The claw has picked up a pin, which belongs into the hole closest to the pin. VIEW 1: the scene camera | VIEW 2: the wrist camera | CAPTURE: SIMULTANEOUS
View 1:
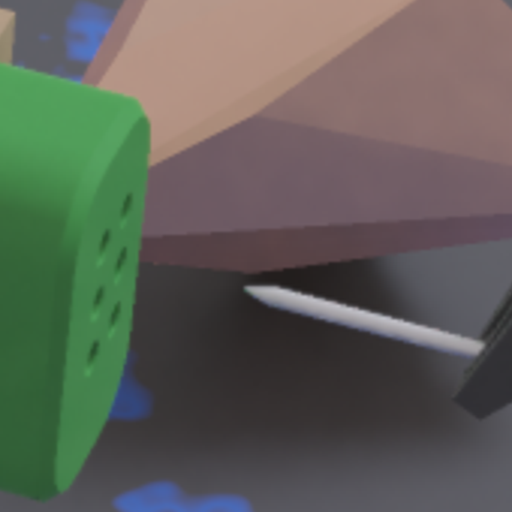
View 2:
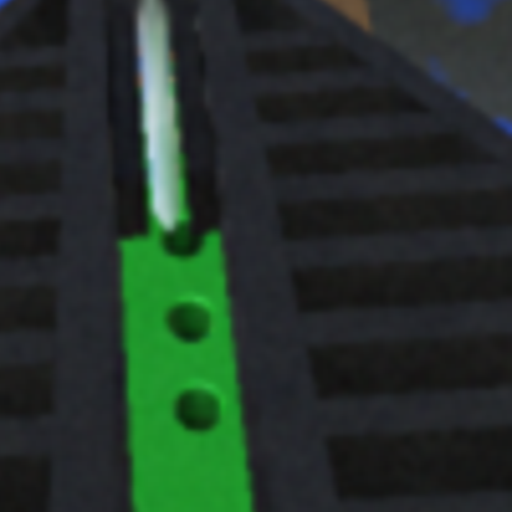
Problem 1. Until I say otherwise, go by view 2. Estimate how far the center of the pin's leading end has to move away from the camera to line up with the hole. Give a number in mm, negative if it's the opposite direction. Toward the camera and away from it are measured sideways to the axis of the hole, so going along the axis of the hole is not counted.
+0.5
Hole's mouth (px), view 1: [120, 265]
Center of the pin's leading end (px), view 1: [245, 289]
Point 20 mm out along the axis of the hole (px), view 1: [282, 308]
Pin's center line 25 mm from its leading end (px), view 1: [450, 343]
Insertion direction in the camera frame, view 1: [-0.96, -0.23, 0.18]
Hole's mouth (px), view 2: [190, 318]
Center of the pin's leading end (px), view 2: [169, 229]
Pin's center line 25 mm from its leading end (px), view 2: [154, 44]
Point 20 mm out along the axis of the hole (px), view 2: [180, 189]
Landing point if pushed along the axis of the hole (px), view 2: [177, 324]
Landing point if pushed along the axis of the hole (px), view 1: [123, 256]
